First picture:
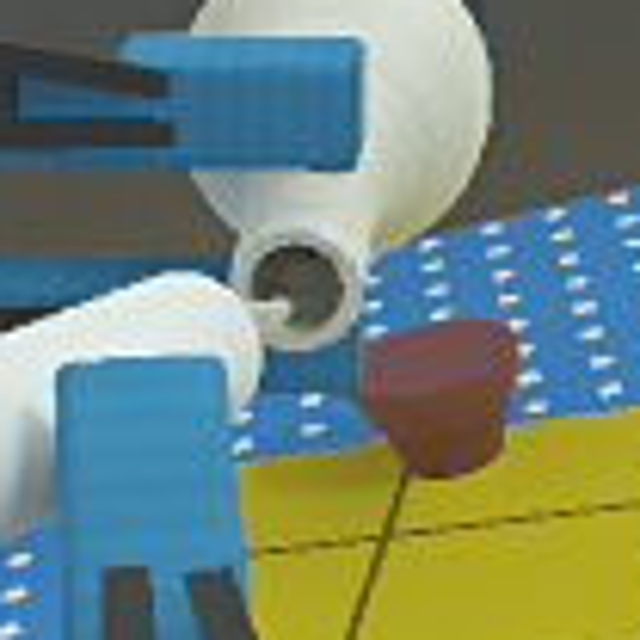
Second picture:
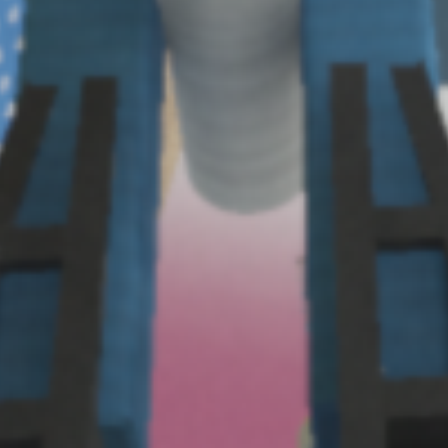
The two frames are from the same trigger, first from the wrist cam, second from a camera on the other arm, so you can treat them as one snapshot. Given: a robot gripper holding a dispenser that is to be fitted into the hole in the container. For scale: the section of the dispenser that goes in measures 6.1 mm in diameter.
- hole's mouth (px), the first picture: (295, 289)
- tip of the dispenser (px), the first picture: (283, 308)
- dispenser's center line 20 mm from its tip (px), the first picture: (183, 353)
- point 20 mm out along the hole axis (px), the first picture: (277, 383)
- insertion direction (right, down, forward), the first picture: [0.10, -0.26, 0.96]
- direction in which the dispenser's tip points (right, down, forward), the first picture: [0.35, -0.08, 0.93]
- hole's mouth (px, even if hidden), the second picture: (251, 161)
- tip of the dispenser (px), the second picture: (303, 259)
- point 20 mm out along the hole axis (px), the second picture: (269, 304)
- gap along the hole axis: 13.7 mm
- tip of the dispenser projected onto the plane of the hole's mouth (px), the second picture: (293, 159)
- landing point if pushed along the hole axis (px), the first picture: (295, 248)
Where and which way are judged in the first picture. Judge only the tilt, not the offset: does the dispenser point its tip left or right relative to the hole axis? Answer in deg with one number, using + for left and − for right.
-16
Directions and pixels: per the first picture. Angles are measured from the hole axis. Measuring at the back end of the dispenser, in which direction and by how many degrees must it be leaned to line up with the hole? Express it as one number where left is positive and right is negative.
-16°
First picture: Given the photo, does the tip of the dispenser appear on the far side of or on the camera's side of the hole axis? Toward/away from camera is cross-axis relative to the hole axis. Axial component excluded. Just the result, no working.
camera's side
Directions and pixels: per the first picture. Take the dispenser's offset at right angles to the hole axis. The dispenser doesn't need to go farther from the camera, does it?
Yes, it does.
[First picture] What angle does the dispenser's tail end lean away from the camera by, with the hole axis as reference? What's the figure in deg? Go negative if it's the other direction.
-7
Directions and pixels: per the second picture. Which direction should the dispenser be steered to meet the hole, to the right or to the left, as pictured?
It should be steered to the left.
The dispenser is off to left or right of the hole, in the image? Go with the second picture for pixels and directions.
Right
